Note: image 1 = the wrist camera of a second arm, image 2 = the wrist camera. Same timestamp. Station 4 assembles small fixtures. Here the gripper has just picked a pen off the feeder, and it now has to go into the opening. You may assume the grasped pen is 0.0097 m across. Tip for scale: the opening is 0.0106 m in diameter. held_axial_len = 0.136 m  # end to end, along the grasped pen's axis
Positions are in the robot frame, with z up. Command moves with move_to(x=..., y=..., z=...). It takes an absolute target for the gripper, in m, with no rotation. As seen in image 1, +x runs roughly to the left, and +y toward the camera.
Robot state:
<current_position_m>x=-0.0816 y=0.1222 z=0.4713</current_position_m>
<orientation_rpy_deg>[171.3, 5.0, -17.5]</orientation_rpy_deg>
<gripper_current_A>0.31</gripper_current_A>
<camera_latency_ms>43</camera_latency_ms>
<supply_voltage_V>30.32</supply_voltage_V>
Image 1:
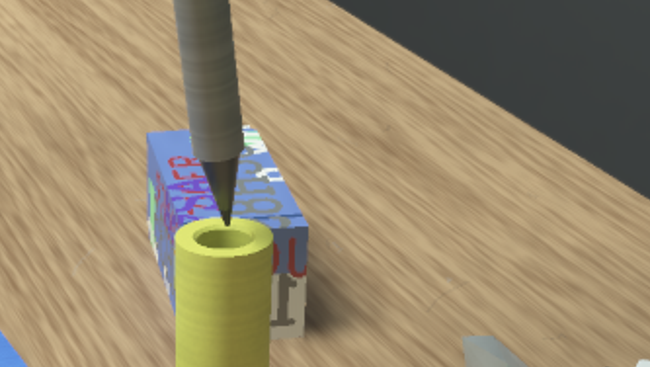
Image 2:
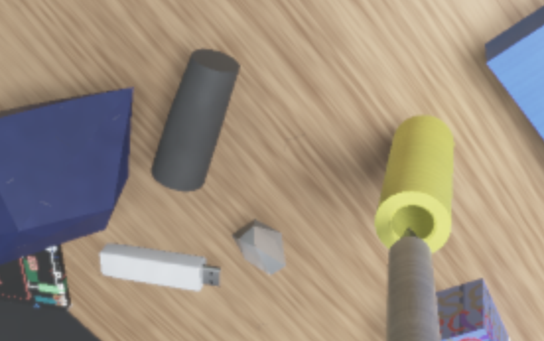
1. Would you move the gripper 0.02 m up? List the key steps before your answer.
Now at x=-0.0816 y=0.1222 z=0.4713
Move by x=0.0000 y=0.0000 z=0.0200
x: -0.0816 + 0.0000 = -0.0816
y: 0.1222 + 0.0000 = 0.1222
z: 0.4713 + 0.0200 = 0.4913
Answer: move_to(x=-0.0816, y=0.1222, z=0.4913)

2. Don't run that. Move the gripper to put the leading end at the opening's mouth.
move_to(x=-0.0810, y=0.1217, z=0.4687)
